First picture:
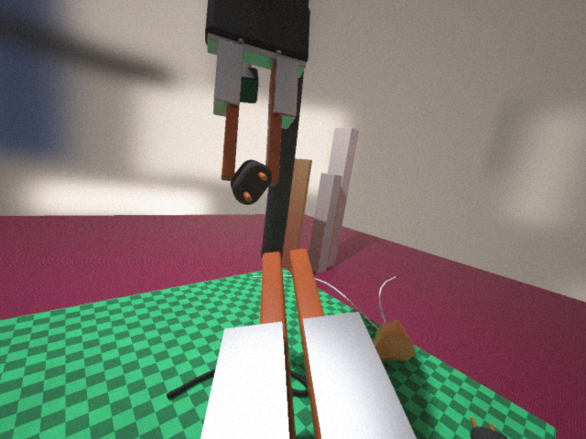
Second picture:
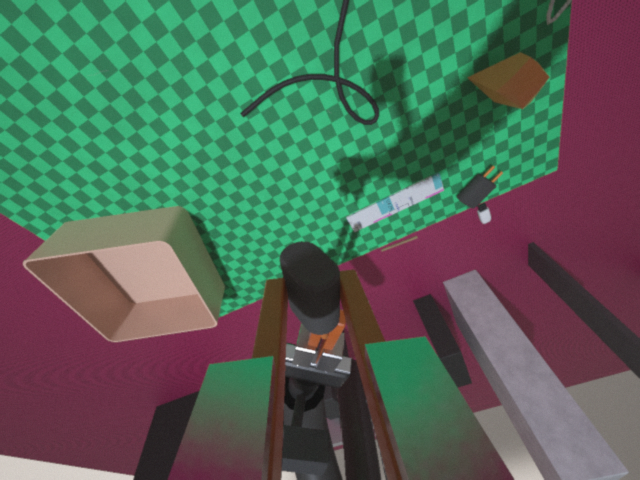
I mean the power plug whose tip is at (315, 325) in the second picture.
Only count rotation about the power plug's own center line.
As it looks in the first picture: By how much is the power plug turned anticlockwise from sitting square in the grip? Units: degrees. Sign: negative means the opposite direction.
-30
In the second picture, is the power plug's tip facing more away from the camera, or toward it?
away
